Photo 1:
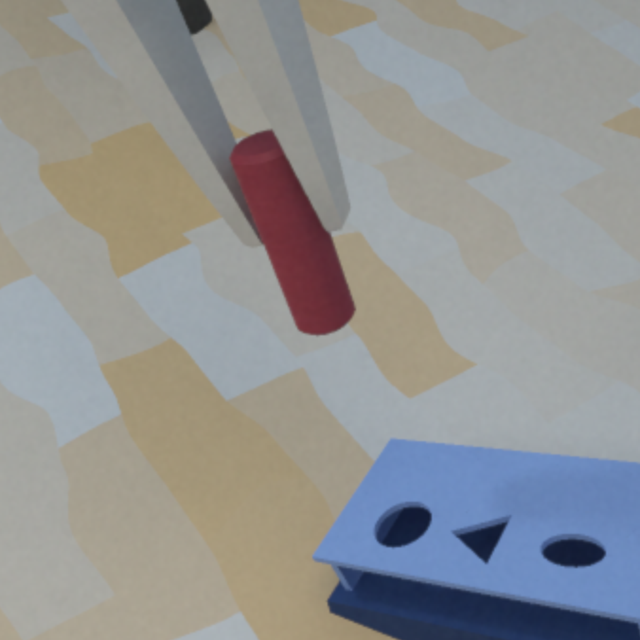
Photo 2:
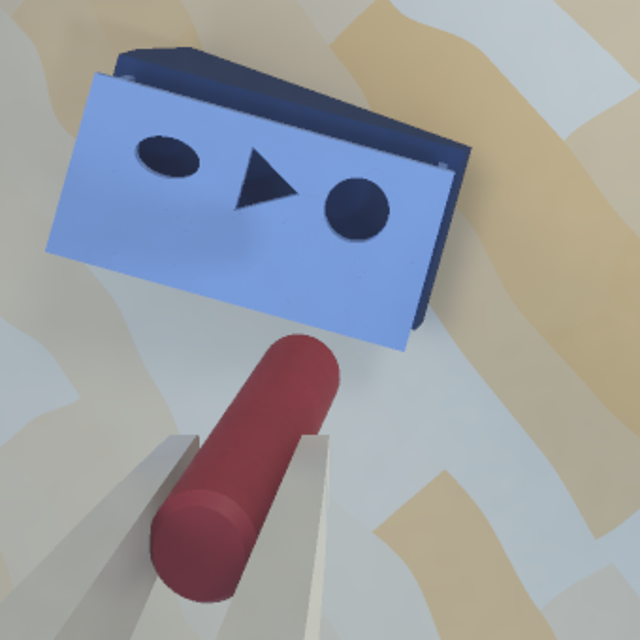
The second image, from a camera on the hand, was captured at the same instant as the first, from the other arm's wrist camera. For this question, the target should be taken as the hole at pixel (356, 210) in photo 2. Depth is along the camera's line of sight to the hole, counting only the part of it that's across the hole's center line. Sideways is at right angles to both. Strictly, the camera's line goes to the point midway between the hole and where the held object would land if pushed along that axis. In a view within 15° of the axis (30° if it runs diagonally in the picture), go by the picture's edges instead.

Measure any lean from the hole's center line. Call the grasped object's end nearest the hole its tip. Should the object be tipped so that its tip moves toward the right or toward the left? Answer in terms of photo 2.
Its tip should move toward the left.
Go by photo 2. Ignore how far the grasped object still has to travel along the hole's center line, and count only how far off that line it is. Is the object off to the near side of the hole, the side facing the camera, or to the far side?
far
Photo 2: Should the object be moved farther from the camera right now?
No
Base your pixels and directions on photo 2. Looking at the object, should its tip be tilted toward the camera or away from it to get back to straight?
away
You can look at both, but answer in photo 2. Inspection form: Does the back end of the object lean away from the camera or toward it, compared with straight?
The back end leans 3° away from the camera.
